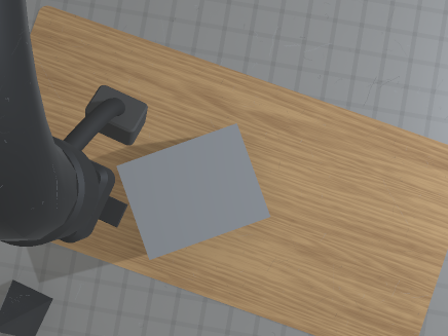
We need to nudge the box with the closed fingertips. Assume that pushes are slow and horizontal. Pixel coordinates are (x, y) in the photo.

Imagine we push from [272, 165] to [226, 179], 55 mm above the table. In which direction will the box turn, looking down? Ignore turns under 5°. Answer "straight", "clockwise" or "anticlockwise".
straight
